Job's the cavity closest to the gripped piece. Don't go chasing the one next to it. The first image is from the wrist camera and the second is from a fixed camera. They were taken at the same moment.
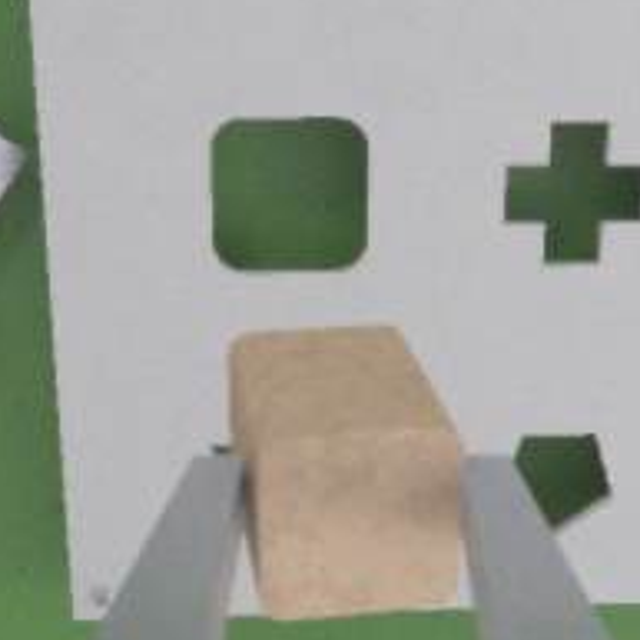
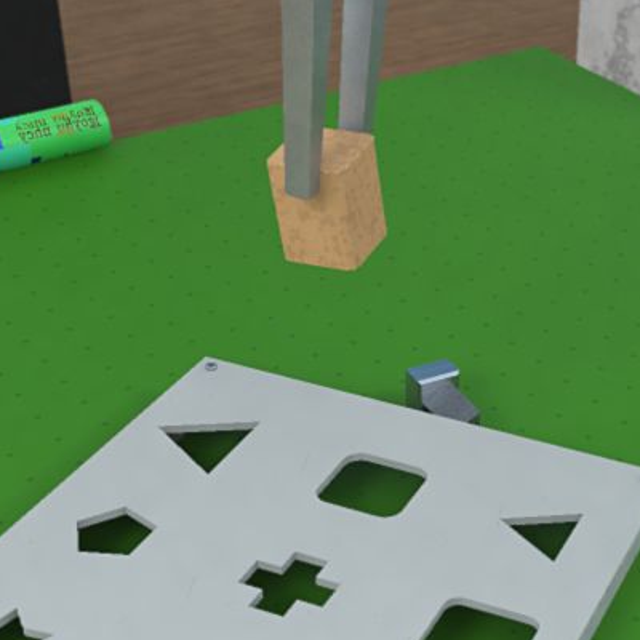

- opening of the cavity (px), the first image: [290, 197]
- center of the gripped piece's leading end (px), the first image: [317, 410]
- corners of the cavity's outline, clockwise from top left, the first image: [208, 117], [370, 117], [367, 272], [213, 274]
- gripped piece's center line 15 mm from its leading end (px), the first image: [338, 465]
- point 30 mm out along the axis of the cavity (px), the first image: [298, 241]
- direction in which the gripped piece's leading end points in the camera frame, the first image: [-0.18, -0.43, 0.89]
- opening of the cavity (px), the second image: [372, 484]
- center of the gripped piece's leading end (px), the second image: [336, 245]
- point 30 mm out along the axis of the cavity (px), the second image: [370, 400]
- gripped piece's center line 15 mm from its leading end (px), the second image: [328, 196]
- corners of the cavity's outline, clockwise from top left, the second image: [351, 449], [433, 471], [394, 521], [309, 497]
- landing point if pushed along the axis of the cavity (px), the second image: [344, 477]
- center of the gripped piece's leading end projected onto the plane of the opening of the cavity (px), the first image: [291, 248]
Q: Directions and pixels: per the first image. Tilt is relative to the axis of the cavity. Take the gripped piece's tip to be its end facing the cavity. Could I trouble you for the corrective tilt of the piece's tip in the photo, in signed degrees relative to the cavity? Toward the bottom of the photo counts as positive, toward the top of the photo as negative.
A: +4°
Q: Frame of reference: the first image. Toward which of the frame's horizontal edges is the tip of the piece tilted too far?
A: Toward the top edge
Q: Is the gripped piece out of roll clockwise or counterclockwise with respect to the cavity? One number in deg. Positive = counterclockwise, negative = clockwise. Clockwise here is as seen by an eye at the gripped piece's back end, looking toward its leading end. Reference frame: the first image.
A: 0
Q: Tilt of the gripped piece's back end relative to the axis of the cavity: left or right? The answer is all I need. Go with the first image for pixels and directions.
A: right
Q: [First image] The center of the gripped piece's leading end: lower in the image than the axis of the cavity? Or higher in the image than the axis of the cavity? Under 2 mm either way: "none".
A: lower
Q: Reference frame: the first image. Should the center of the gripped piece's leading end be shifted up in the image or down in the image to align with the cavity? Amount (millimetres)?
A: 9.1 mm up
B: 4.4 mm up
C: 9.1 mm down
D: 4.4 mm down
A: A
